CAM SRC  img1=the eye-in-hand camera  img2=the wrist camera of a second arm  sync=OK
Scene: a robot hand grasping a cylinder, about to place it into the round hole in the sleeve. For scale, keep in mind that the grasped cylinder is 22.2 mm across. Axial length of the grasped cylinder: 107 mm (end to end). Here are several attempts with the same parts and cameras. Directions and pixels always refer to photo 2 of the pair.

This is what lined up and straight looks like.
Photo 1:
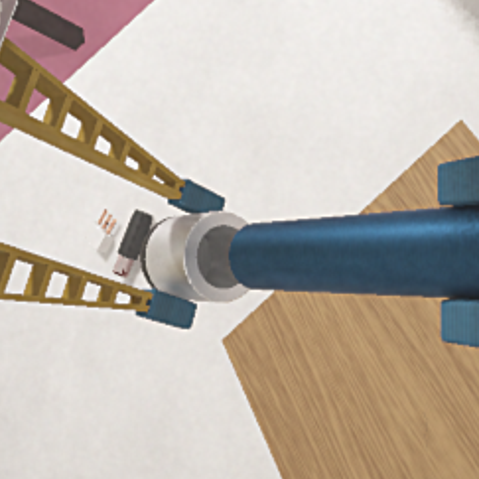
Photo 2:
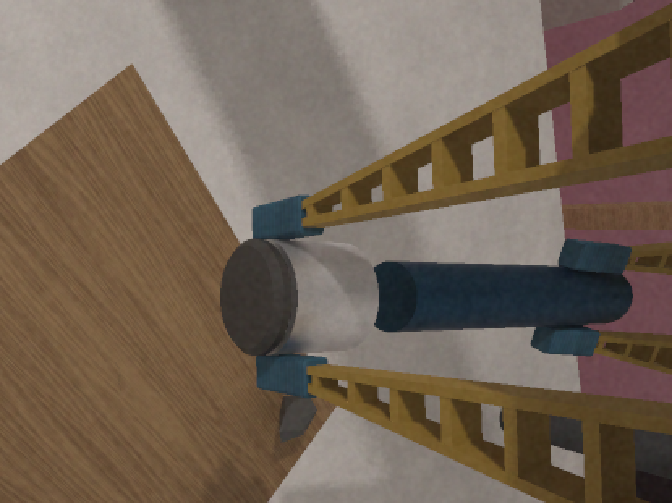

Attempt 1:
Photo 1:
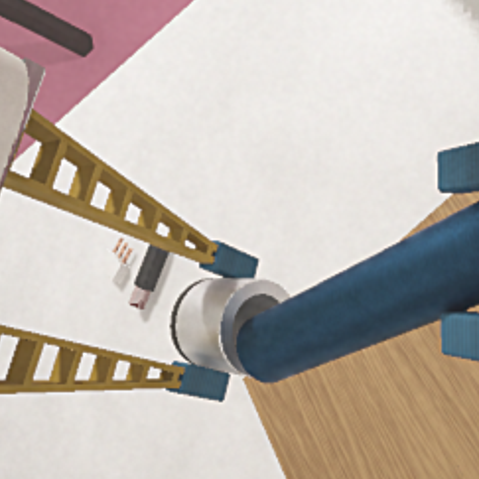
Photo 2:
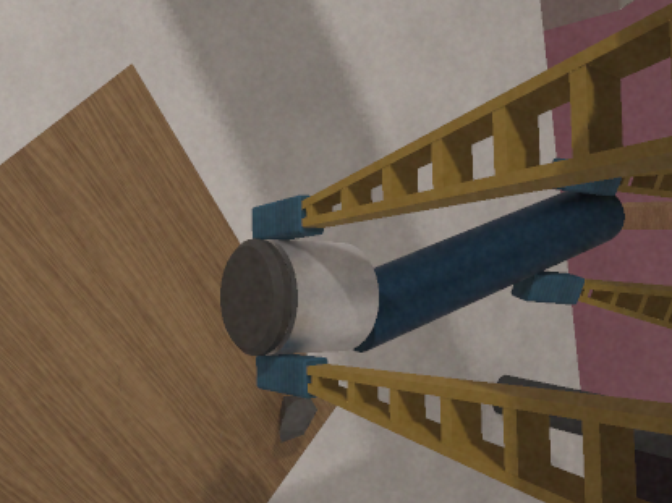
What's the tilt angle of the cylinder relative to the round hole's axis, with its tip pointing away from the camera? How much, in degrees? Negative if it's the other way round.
6
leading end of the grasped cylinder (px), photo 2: (348, 317)

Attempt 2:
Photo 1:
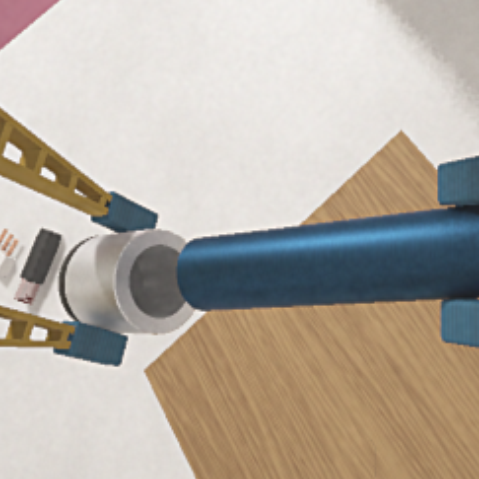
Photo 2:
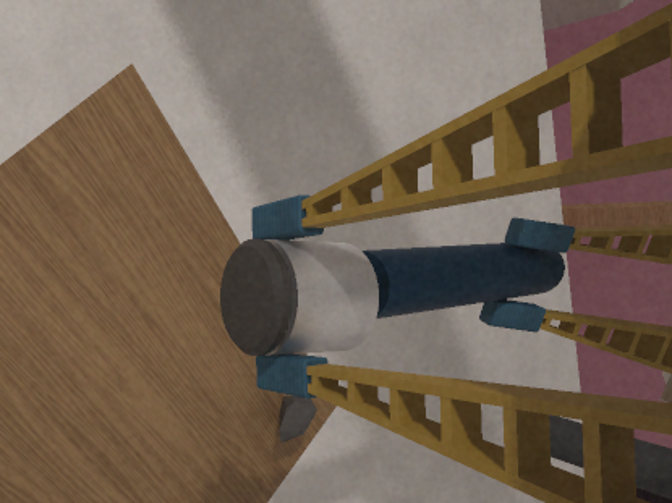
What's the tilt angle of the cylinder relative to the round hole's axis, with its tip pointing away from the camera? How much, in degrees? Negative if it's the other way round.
-8
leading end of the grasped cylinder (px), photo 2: (359, 285)
